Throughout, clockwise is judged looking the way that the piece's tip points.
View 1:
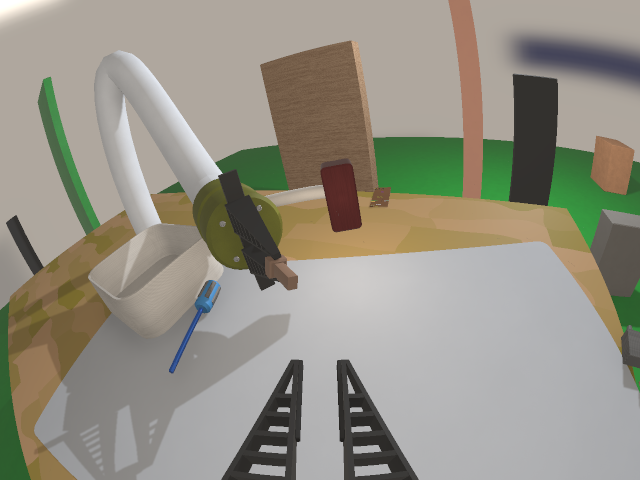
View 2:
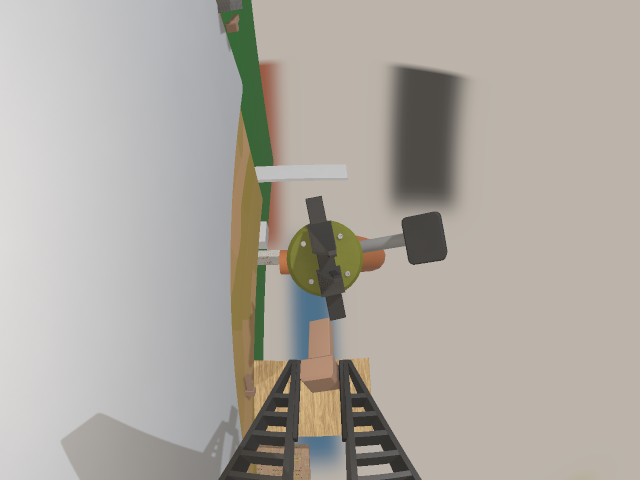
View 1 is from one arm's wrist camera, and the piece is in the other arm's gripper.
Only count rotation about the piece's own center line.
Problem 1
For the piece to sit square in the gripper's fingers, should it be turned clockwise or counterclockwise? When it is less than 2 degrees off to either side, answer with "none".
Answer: Clockwise
